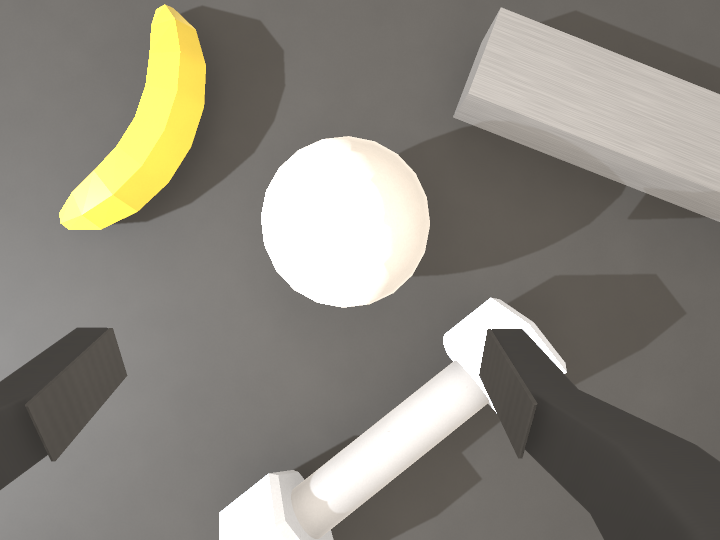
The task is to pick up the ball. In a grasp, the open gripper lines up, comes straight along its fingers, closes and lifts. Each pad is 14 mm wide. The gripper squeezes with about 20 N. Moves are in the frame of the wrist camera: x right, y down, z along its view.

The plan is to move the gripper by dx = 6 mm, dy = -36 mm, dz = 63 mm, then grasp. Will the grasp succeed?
Yes.

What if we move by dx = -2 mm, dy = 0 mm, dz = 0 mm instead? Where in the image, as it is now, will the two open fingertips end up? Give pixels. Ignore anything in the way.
[111, 352] and [474, 352]

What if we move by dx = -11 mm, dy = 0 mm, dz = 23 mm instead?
[135, 335] and [423, 335]
